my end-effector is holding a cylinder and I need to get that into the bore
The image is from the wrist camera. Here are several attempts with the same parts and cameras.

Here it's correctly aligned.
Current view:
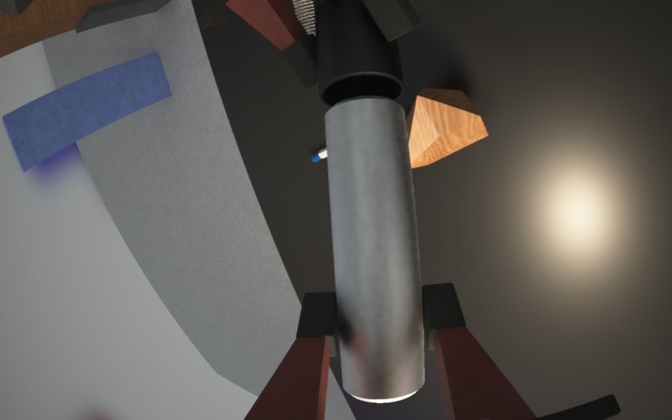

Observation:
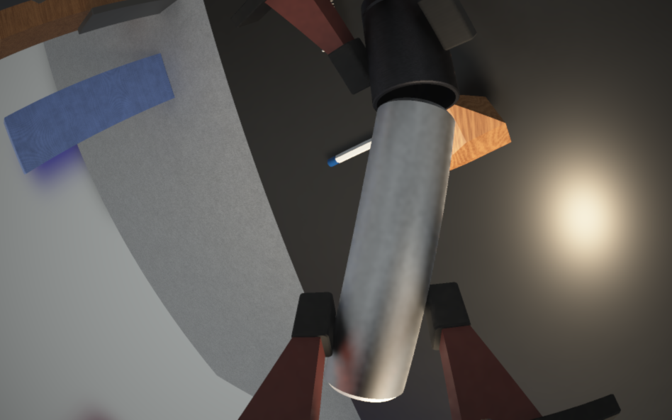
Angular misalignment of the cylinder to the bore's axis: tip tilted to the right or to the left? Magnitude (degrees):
15° right
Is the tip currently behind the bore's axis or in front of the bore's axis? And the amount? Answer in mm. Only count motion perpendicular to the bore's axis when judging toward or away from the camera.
2.1 mm behind
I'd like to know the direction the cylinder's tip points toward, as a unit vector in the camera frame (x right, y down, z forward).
[0.20, -0.97, 0.10]

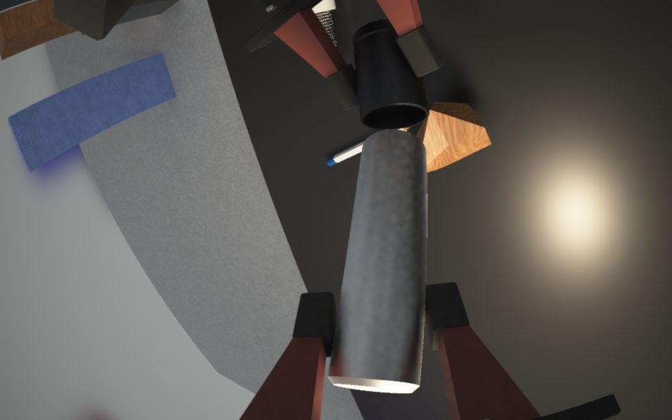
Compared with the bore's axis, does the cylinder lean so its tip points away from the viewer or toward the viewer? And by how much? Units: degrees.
28° away
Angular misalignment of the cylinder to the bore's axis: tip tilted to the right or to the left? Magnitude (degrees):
6° right
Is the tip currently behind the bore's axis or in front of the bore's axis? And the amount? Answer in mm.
0.2 mm behind
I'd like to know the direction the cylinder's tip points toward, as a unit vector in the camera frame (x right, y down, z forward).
[0.15, -0.83, 0.55]

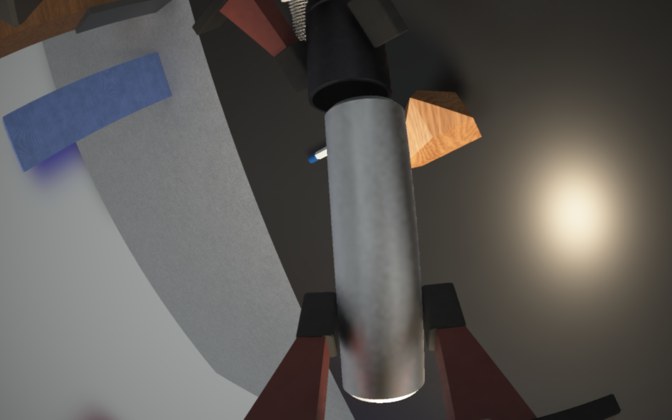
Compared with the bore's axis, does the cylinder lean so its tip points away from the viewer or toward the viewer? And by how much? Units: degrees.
0°
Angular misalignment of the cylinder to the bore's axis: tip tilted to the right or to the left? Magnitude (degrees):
0°
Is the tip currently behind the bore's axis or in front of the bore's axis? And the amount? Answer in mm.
3.9 mm in front
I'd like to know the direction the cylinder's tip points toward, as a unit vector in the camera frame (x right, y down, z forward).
[-0.07, -0.99, 0.12]

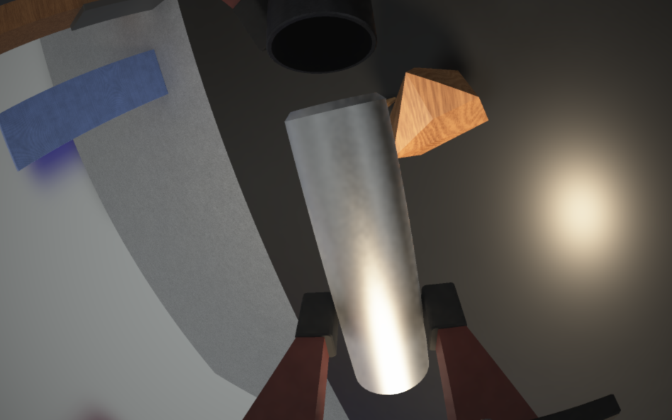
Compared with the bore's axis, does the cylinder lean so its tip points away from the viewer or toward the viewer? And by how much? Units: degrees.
24° toward
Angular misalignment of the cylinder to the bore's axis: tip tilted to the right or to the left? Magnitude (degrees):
9° left
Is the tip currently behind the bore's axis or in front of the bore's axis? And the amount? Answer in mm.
2.9 mm behind
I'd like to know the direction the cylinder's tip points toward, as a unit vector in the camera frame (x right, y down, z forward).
[-0.23, -0.93, -0.29]

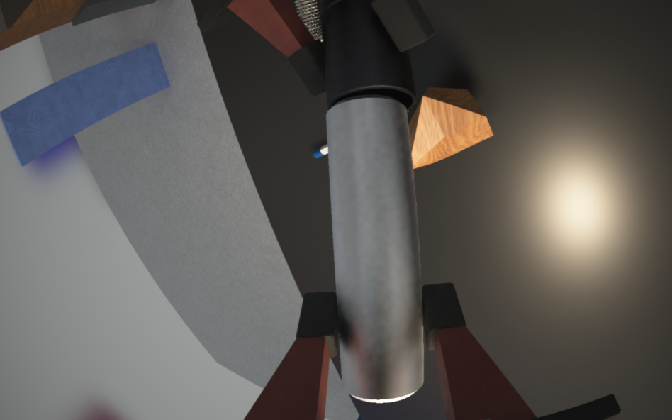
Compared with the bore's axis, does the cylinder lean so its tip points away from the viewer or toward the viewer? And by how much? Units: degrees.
1° away
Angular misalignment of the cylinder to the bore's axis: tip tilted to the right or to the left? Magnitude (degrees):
1° right
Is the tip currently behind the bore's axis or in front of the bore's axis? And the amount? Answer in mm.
0.8 mm behind
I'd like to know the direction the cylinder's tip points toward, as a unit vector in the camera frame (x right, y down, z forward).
[-0.06, -0.99, 0.10]

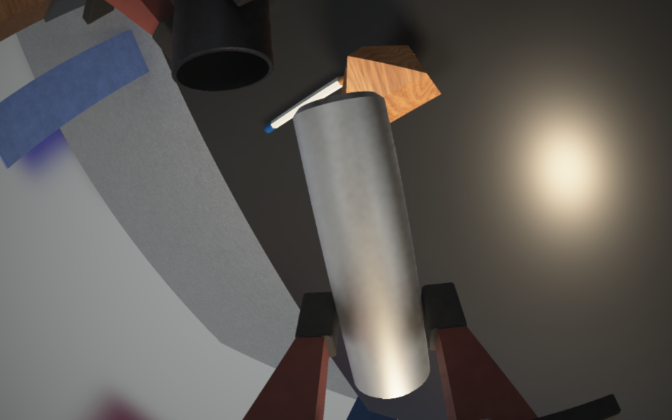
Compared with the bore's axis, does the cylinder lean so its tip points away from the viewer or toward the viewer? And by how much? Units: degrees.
8° toward
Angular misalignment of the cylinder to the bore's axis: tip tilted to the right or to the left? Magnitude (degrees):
5° left
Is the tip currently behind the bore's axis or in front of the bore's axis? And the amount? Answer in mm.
1.9 mm behind
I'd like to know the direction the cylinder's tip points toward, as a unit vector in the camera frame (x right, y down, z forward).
[-0.21, -0.97, -0.15]

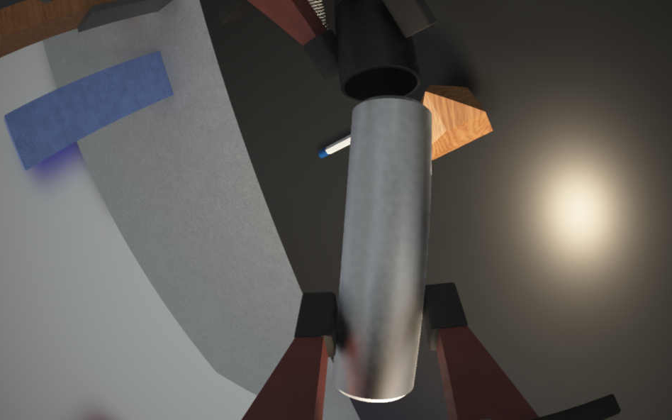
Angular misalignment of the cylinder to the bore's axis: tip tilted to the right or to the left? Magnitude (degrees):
8° right
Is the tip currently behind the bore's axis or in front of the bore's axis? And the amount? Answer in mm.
6.3 mm in front
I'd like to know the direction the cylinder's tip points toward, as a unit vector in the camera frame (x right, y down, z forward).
[0.08, -0.99, 0.11]
